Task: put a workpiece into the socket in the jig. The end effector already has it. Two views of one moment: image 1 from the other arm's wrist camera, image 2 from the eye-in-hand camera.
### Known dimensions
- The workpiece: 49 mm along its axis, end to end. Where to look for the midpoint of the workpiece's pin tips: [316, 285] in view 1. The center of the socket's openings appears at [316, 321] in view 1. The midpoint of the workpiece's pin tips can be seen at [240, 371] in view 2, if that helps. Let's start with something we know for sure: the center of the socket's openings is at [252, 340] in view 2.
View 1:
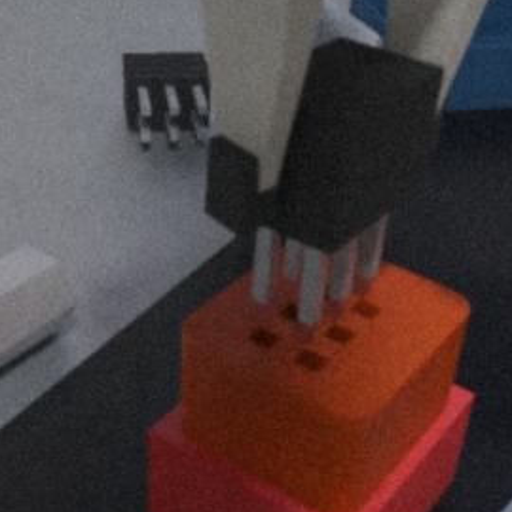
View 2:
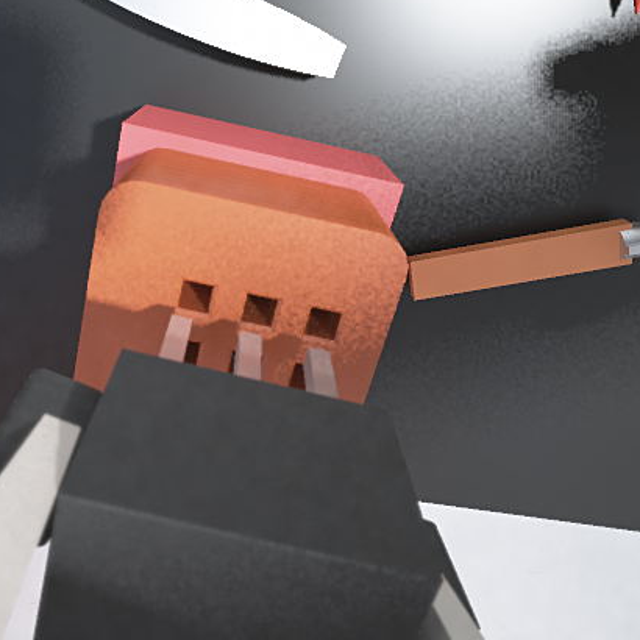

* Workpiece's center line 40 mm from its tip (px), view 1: [338, 119]
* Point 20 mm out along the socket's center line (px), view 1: [326, 246]
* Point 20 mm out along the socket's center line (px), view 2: [251, 403]
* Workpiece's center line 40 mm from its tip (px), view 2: [227, 557]
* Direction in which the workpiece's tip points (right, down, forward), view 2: [0.05, -0.33, 0.94]
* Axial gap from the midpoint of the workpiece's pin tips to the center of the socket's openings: 8.1 mm
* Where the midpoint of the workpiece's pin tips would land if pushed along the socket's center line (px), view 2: [241, 348]
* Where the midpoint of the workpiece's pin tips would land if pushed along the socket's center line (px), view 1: [312, 314]

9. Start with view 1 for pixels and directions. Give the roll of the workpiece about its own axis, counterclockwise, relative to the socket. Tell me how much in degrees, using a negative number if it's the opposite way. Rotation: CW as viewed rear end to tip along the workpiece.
-1.0

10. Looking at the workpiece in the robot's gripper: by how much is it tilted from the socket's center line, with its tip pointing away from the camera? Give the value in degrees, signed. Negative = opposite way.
-0.9

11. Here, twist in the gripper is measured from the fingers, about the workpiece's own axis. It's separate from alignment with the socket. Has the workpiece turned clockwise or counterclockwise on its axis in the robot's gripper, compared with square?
Counterclockwise
